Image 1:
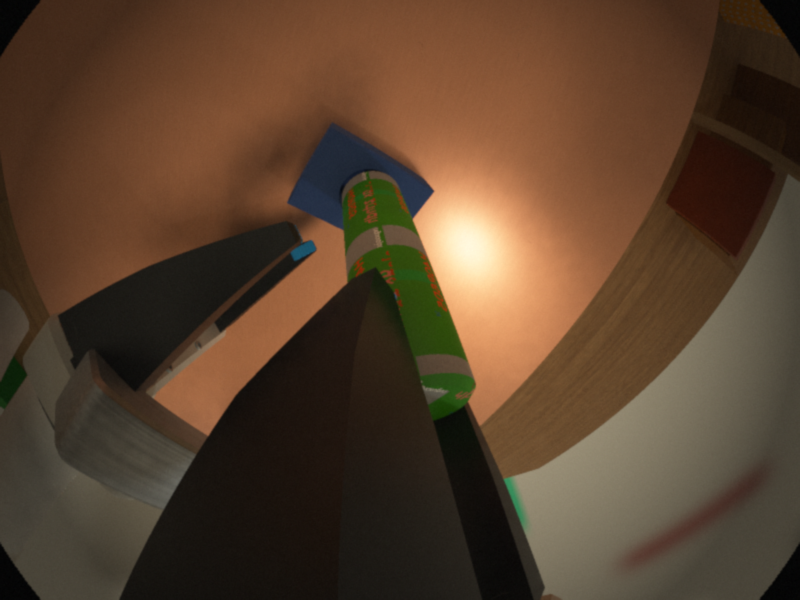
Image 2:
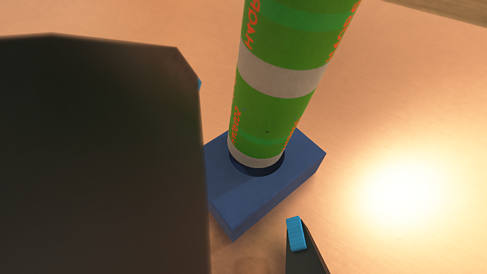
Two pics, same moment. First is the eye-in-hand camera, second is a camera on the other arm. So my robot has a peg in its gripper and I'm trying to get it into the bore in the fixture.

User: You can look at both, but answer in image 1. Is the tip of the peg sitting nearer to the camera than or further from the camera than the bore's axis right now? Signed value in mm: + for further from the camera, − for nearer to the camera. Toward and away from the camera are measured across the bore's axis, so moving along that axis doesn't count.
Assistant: -1
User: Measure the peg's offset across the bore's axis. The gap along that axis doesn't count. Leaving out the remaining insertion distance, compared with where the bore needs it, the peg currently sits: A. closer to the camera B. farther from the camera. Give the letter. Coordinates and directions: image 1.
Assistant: A
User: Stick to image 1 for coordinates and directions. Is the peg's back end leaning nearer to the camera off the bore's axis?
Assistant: no
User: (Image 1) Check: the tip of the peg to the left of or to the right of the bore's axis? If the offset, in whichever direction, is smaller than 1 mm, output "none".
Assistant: right
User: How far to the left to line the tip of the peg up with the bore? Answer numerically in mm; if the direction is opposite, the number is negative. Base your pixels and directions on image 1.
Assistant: 2
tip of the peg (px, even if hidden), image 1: [370, 196]
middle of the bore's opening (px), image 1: [367, 196]
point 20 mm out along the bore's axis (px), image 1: [371, 210]
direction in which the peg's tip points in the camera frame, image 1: [-0.18, -0.73, 0.66]
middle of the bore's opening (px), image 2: [256, 151]
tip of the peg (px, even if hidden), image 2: [255, 144]
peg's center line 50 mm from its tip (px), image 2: [277, 72]
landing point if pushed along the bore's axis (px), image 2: [254, 148]
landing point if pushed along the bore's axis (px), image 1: [370, 193]
